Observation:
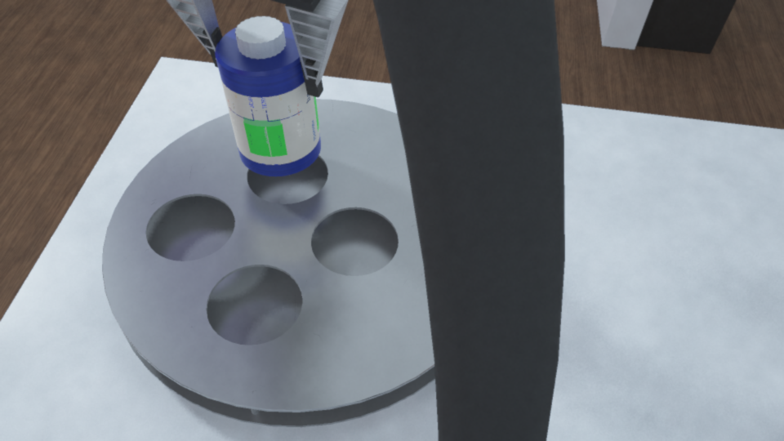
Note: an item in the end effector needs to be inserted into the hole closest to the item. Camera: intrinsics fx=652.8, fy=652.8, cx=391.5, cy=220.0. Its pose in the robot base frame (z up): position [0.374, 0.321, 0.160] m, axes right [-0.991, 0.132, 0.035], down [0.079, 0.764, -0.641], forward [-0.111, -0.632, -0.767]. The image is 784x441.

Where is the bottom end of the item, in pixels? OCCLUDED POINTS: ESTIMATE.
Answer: (280, 149)
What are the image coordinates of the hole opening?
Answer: (287, 173)
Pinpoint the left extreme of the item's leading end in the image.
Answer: (242, 154)
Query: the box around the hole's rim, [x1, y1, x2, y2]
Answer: [247, 145, 328, 204]
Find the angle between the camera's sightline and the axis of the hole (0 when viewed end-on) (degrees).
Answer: 44.3
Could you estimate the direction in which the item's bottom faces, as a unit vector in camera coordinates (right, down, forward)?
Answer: [0.00, 0.66, 0.76]
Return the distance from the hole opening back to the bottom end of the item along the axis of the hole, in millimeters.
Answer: 23.1
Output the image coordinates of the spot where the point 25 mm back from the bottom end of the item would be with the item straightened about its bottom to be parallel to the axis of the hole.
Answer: (277, 125)
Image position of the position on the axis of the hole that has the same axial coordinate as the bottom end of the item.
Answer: (285, 153)
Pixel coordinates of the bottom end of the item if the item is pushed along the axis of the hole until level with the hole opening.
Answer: (283, 170)
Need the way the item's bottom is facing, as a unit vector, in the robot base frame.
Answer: [-0.04, 0.02, -1.00]
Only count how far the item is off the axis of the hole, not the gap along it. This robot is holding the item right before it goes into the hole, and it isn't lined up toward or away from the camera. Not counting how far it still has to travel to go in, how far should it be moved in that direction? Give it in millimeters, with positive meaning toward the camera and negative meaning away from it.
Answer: +4.6 mm
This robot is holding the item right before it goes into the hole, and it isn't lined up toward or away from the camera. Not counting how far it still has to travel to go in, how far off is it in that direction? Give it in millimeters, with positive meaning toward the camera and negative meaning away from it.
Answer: -4.6 mm
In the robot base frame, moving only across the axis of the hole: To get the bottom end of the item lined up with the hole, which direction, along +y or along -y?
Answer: +y
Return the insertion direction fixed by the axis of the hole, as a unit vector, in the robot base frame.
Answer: [0.00, 0.00, -1.00]
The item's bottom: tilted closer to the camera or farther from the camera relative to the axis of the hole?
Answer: Closer
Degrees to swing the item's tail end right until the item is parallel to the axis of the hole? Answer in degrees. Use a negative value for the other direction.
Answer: 1.9
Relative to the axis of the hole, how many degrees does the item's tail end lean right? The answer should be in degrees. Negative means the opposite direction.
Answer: -1.9
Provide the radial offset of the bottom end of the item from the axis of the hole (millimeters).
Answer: 5.5
